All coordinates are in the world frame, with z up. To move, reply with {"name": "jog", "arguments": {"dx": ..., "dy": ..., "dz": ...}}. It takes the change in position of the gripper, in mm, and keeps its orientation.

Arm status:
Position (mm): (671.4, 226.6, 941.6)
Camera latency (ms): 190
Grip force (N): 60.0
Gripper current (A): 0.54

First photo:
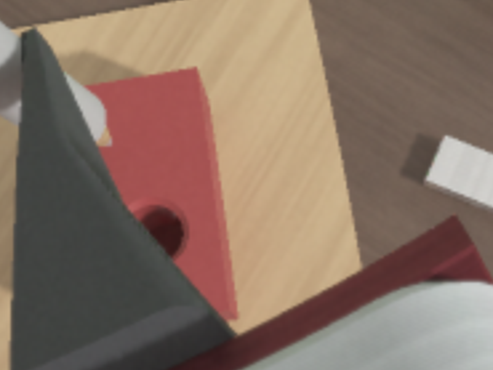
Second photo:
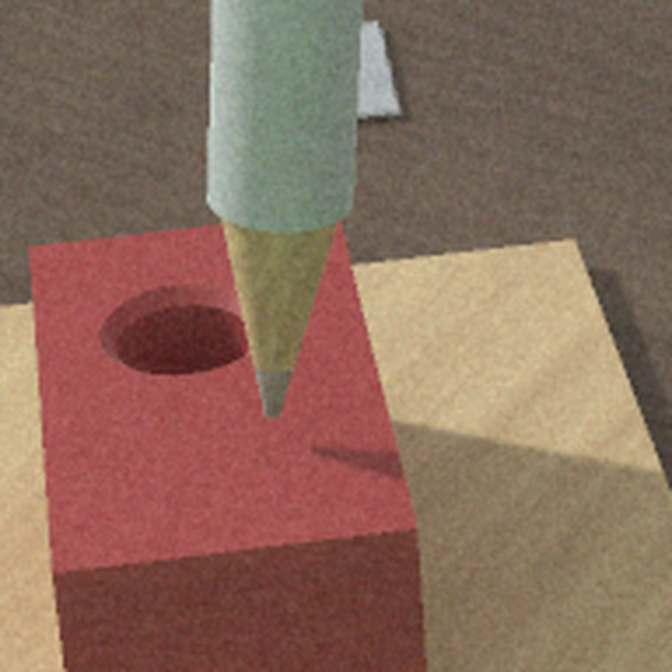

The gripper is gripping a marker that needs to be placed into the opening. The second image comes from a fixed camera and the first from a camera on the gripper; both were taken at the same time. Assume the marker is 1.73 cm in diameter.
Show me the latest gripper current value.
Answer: 0.54 A
